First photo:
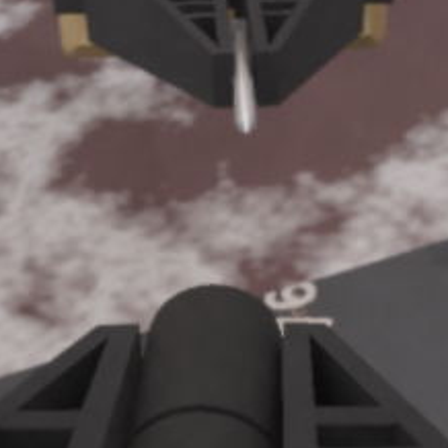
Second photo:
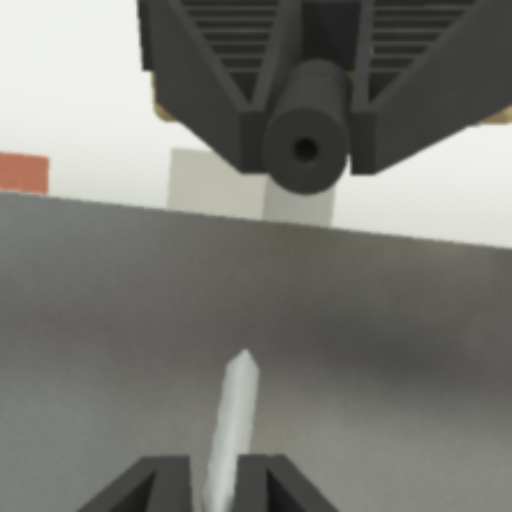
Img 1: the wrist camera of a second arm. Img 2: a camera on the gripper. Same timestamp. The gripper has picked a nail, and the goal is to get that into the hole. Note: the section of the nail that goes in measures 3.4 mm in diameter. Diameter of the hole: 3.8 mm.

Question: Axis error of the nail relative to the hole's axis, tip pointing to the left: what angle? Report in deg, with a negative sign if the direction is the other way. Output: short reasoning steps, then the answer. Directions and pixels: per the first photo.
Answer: Tip at (246,132)
50 mm back along its center line: (240,50)
If it were straight, that would be at (252,51)
The difference has a component of 11.5 px to the left
At about 5.01 px/mm, that's 11.5 / 5.01 = 2.3 mm
Its tail end leans asin(2.3 / 50) = 3° that way, so its tip points to the right
Final answer: -3
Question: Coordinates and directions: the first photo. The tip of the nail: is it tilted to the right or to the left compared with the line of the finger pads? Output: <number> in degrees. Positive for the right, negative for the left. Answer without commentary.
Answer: -2
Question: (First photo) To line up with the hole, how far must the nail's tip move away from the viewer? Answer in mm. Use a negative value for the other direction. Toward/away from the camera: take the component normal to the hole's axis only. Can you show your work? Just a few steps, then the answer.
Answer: The first photo: tip at (246,132), hole at (215,344)
The second photo: tip at (245,351), hole at (305,152)
Let g be the gap along the axis, d the offset away from the first photo's camera, and s the offset to the right in the first photo
s ≈ 1.8 mm
In the first photo it looks 34.1 mm out along the axis: 0.5 g - 0.87 d + 0.01 s = 34.1
In the second photo it looks 21.7 mm out along the axis: 0.29 g + 0.9 d + 0.33 s = 21.7
Solving: g = 69.8 mm, d = 1.0 mm
Final answer: -1.0
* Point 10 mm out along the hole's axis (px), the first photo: (219,299)
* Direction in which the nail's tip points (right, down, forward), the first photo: [0.05, 0.50, -0.86]
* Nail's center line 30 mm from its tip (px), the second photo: (223,499)
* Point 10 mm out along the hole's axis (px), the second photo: (300,171)
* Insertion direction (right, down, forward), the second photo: [0.08, -0.53, 0.84]
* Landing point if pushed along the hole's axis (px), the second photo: (295,160)
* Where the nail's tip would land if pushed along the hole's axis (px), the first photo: (231,354)
